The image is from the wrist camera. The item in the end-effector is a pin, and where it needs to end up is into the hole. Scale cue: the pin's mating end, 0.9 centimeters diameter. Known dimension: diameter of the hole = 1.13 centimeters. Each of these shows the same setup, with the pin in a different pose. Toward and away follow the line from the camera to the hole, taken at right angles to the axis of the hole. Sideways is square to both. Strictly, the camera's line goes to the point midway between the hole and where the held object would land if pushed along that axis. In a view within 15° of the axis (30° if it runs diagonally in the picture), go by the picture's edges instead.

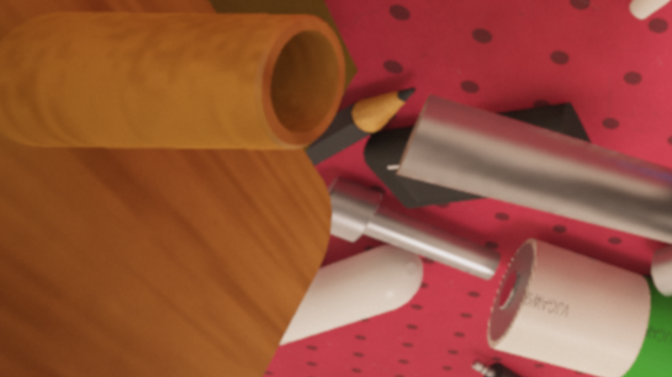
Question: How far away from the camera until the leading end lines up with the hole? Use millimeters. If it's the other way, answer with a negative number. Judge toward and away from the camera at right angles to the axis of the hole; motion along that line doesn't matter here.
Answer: -1.9
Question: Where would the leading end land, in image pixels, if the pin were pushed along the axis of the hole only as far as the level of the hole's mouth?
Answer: (311, 132)

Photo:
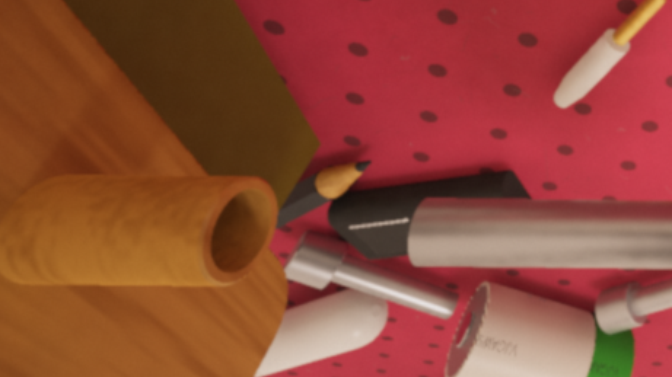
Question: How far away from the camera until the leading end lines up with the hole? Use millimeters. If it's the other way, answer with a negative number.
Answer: 0.0
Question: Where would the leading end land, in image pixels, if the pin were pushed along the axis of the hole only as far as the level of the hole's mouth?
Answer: (243, 229)

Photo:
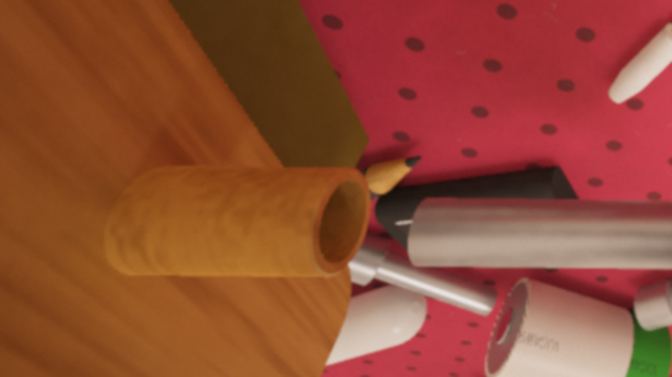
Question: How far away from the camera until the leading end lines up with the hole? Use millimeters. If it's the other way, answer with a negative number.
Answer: -0.6
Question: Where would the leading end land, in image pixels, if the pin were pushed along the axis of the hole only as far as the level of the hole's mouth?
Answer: (344, 230)

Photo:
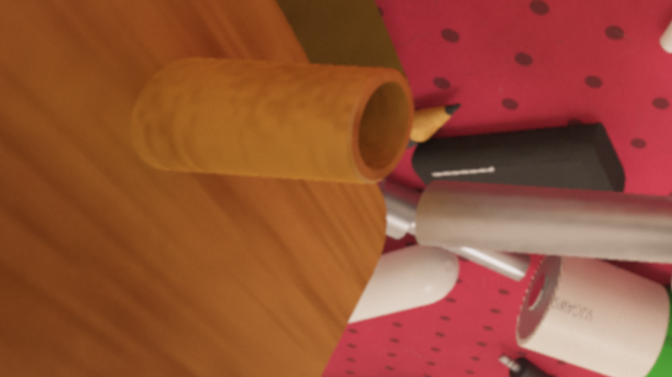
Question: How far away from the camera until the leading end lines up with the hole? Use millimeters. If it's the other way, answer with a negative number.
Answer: -14.8
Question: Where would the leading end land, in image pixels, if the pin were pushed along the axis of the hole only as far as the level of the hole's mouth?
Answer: (422, 211)

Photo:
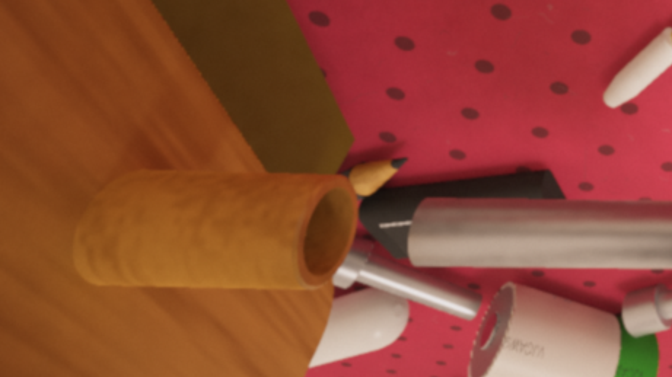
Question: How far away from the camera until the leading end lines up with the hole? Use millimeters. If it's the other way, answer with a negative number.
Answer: -3.7
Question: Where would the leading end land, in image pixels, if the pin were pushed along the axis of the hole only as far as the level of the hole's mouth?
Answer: (344, 229)

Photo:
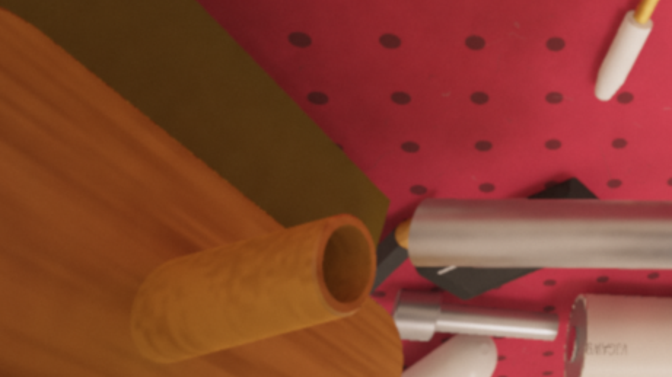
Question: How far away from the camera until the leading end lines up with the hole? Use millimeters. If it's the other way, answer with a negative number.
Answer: 5.3
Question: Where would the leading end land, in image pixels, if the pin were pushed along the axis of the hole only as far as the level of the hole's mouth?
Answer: (323, 258)

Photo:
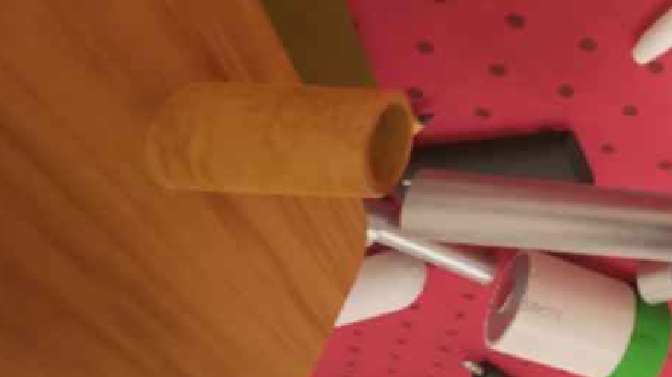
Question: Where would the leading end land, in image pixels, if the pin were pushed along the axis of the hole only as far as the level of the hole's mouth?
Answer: (383, 201)

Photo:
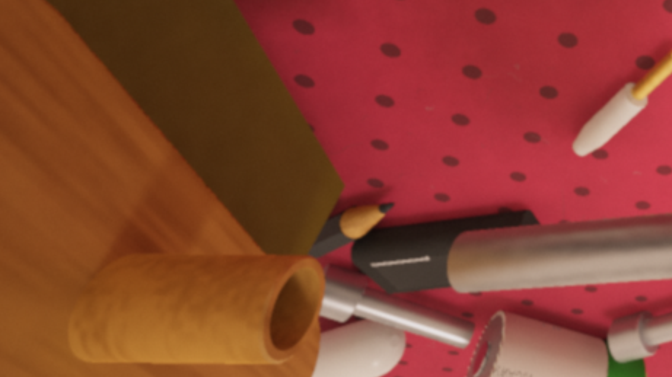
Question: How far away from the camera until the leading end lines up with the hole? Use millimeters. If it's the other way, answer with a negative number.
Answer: -3.1
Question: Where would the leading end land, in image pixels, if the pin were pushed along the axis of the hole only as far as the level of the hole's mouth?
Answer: (320, 260)
